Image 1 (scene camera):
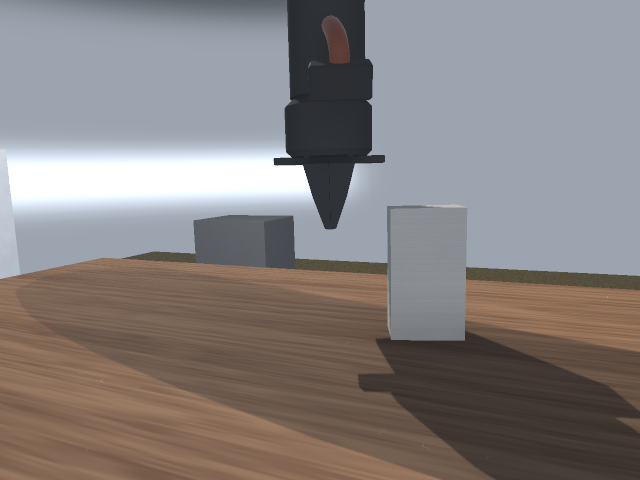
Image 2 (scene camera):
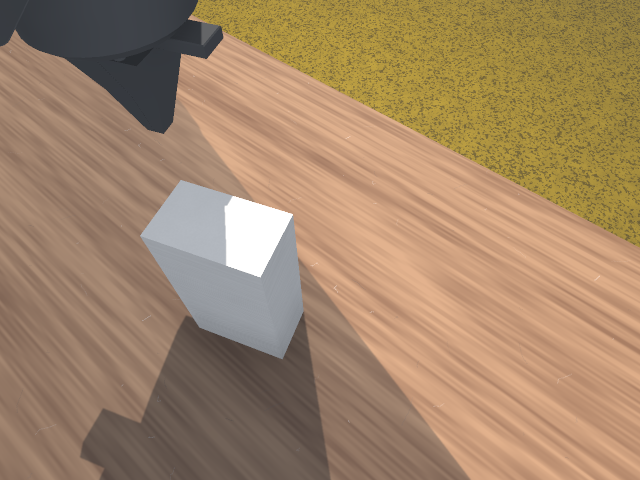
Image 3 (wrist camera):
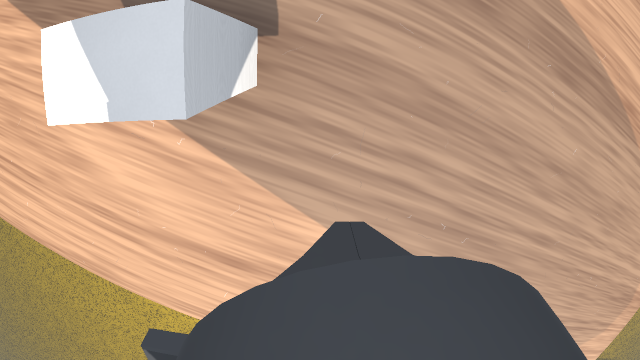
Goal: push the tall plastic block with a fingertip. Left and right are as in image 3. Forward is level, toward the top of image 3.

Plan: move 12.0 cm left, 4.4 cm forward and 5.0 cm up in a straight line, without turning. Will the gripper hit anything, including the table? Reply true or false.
false
